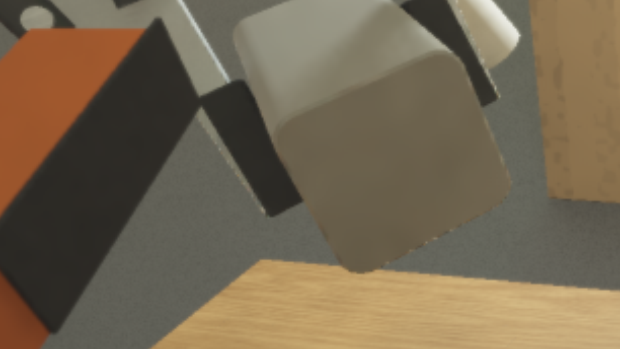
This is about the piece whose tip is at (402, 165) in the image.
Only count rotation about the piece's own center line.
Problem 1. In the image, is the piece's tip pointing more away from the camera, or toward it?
toward
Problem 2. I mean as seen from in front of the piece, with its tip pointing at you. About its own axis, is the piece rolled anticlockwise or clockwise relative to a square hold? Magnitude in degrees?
clockwise, 2 deg
